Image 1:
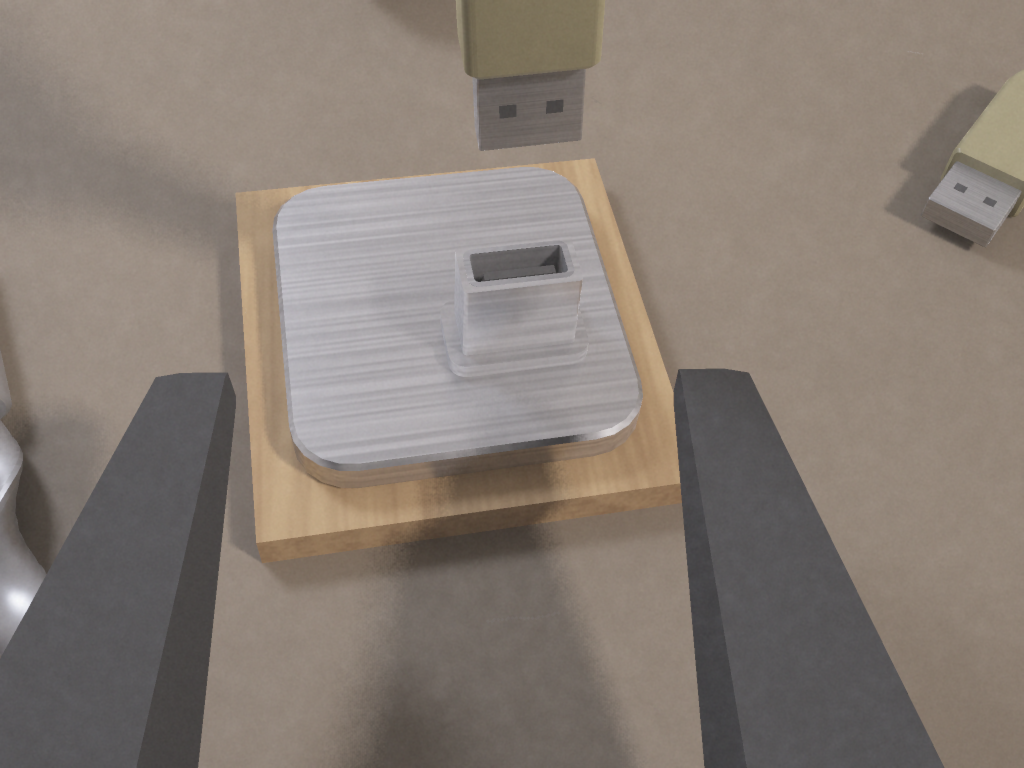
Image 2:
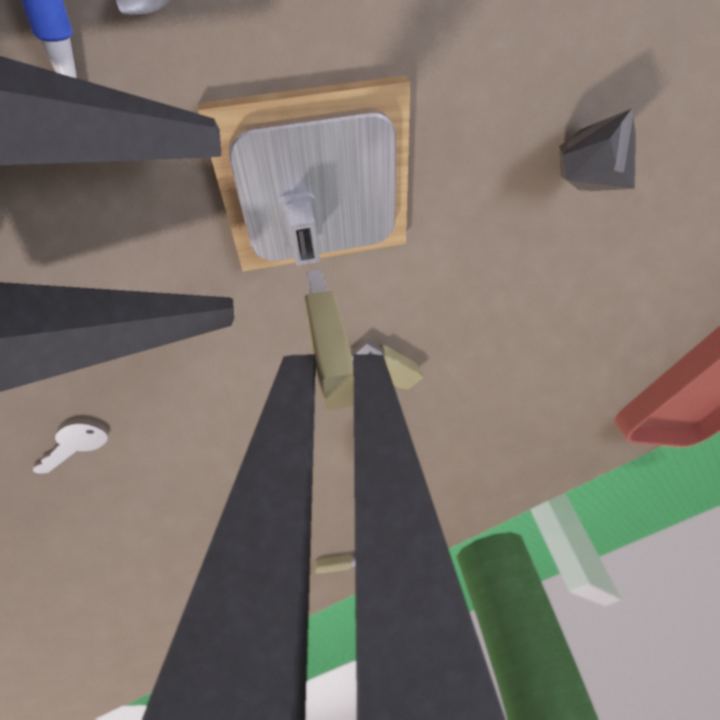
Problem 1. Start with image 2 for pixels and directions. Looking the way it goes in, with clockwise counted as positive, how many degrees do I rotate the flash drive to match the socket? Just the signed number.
-2
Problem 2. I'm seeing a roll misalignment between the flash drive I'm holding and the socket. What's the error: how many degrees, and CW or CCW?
2° CW
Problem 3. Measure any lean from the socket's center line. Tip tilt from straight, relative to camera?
3° away from the camera.
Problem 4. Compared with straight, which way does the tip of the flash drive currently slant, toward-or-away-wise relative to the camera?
Away from the camera
